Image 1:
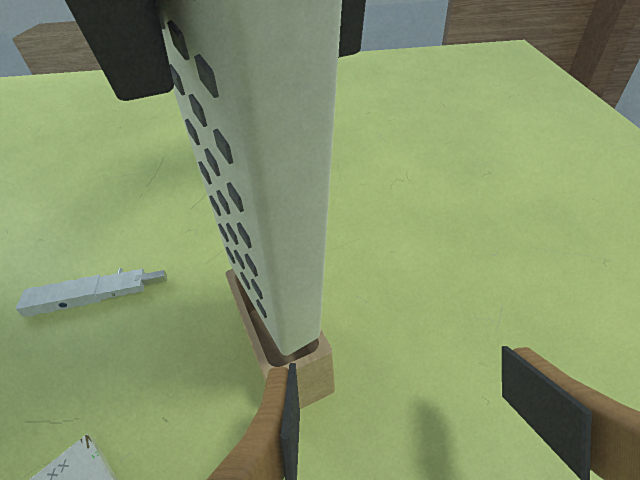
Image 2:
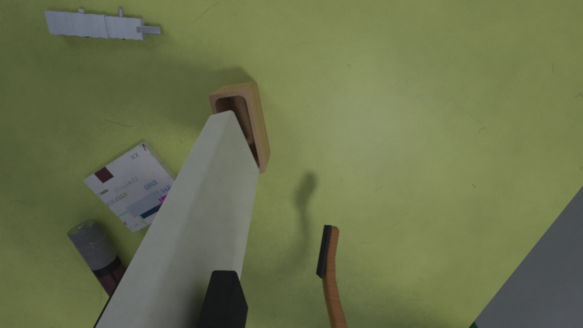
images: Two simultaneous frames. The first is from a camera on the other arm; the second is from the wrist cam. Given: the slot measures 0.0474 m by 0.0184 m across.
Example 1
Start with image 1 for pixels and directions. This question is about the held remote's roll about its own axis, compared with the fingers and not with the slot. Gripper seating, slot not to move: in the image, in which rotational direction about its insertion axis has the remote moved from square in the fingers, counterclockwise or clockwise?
Counterclockwise
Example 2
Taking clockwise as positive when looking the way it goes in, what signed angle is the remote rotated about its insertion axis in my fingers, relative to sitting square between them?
-13°
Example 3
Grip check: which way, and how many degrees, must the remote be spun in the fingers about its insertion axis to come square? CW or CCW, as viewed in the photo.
CW 13°
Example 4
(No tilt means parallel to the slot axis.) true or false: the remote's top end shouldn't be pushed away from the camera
false
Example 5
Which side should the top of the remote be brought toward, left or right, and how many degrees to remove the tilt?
Left, 2°
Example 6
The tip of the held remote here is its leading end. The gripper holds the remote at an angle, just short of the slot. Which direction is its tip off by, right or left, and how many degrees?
Left, 2 degrees
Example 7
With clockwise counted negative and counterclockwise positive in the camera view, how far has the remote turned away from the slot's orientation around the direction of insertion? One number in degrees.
+7°
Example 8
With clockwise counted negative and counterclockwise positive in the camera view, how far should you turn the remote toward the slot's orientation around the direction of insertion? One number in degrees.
-7°
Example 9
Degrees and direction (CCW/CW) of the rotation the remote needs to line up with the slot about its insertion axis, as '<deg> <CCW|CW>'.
7 CW
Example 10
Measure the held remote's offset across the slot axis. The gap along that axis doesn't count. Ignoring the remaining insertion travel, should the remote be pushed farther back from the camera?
Yes.
